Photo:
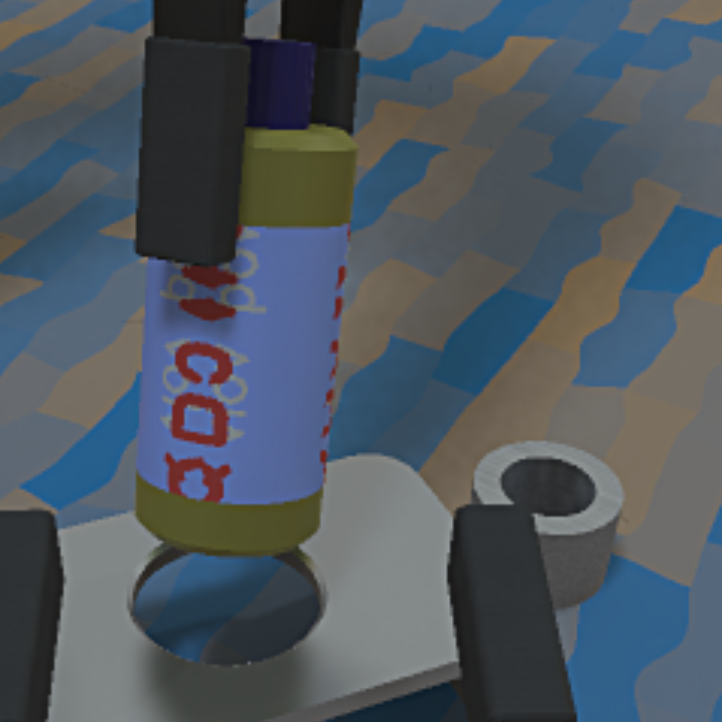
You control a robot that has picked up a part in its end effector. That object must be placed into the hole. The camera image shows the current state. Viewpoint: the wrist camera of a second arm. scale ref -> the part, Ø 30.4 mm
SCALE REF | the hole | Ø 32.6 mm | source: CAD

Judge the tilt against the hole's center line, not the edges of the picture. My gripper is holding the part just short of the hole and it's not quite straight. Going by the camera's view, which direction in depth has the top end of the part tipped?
Away from the camera
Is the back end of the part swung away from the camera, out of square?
Yes
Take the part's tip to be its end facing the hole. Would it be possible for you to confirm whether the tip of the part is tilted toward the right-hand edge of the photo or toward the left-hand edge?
It is tilted toward the left-hand edge.
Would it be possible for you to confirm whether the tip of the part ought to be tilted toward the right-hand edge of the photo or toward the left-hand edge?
It ought to be tilted toward the right-hand edge.
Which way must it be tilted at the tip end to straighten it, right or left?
right
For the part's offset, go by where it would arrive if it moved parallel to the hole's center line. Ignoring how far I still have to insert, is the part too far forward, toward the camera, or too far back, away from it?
It's too far forward.
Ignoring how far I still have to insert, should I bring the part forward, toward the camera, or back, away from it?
I should bring it back.
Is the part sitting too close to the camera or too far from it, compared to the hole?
Too close
